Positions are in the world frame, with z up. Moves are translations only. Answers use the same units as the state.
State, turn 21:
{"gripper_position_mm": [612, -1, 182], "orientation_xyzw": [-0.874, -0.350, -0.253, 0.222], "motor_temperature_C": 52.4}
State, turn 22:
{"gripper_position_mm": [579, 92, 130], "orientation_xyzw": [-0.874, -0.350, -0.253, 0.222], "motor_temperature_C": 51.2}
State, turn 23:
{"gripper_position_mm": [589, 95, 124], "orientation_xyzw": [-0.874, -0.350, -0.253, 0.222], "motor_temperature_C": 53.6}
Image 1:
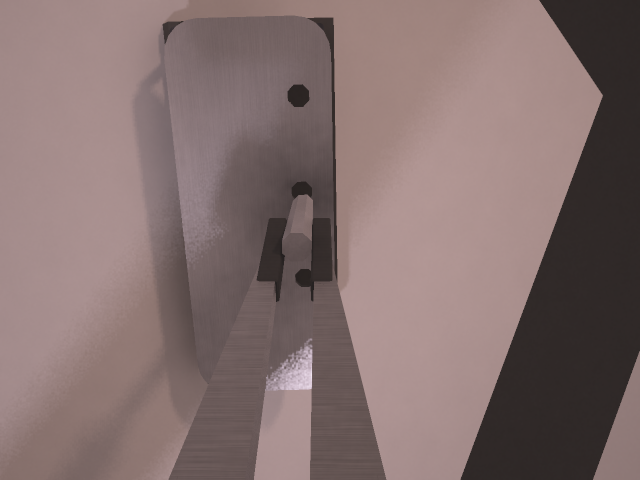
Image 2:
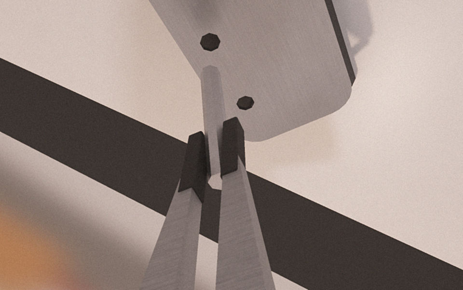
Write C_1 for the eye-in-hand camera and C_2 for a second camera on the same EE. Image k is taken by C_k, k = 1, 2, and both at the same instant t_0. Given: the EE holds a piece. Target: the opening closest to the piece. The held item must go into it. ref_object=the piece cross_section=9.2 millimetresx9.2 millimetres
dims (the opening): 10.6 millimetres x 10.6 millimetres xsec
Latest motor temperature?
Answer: 53.6 C
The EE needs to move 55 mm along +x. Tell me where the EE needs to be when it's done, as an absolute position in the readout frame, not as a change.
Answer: [644, 95, 124]
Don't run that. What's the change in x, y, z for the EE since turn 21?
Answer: [-23, 96, -58]
